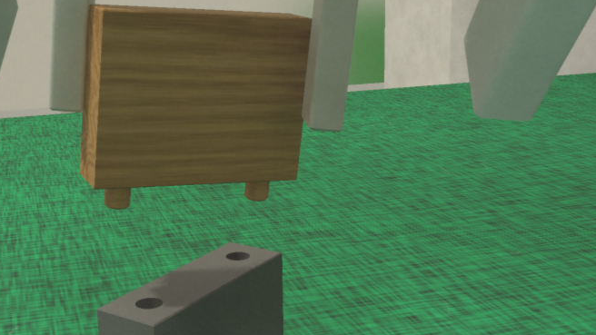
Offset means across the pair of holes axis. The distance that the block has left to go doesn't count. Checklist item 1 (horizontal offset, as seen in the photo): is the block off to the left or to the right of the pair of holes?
Left
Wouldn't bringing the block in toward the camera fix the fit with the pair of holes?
No
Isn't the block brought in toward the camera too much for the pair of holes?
Yes
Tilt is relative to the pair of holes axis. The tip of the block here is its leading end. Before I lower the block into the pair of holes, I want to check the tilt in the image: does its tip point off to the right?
No
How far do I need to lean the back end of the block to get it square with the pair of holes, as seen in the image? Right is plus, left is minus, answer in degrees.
-6.6°
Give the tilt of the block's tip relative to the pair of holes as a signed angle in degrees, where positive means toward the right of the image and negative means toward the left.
-6.6°
